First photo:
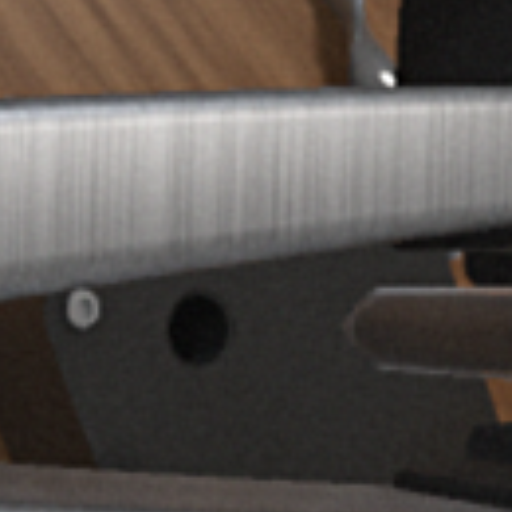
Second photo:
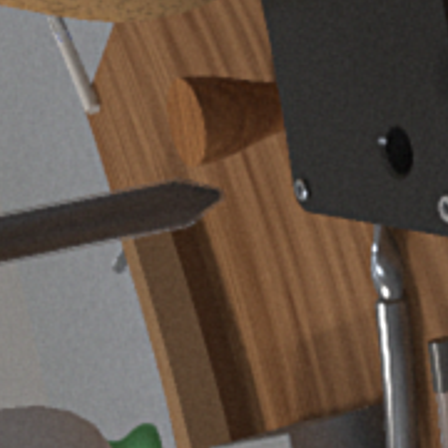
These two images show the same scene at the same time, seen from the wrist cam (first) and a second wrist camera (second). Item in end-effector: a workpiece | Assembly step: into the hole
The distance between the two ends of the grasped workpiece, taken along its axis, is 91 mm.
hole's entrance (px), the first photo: (201, 330)
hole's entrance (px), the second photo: (395, 151)
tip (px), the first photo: (350, 327)

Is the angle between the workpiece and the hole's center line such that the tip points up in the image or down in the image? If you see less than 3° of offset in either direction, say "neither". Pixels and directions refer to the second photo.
neither

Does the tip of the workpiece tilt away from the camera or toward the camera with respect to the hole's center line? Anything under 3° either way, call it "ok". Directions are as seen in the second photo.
ok
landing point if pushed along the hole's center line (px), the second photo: (395, 157)
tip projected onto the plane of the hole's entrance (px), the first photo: (201, 320)
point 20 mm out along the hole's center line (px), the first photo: (268, 334)

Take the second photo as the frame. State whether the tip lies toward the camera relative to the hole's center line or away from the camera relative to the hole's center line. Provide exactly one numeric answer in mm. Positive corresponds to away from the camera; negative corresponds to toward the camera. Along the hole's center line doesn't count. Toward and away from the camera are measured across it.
+0.7
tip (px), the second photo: (222, 194)

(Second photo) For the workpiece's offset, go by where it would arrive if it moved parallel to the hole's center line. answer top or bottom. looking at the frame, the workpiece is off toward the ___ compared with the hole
bottom

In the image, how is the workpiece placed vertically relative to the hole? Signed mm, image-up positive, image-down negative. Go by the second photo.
-1.2 mm
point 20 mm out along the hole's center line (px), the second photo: (314, 168)
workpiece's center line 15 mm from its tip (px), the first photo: (424, 330)
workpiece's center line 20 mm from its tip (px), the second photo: (119, 215)

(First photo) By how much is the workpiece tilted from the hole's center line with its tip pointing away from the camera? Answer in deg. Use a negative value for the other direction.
0
